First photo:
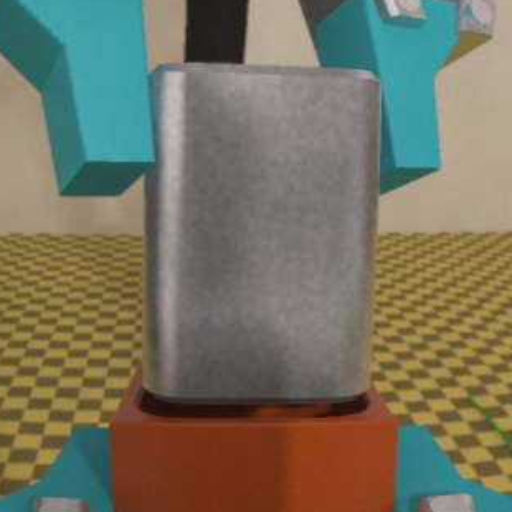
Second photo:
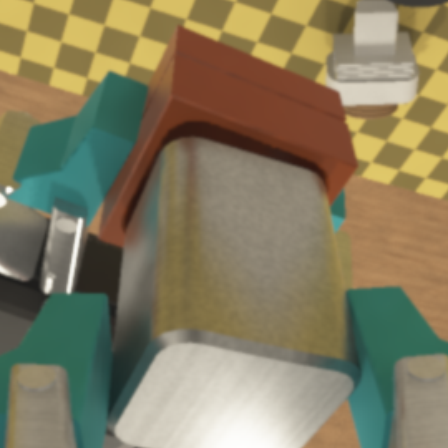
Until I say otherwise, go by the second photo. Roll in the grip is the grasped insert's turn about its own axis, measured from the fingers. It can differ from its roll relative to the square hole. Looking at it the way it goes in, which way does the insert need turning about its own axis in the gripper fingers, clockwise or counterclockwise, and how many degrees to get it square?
22° counterclockwise
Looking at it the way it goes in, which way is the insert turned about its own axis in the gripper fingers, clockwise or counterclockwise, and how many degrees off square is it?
22° clockwise
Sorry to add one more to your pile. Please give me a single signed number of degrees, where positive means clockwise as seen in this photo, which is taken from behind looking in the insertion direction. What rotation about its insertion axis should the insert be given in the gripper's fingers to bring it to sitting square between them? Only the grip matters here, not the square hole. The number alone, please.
-22
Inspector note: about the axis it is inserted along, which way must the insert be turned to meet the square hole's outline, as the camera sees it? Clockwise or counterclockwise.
clockwise
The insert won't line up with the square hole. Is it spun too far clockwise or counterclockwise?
It's spun 4° too far counterclockwise.
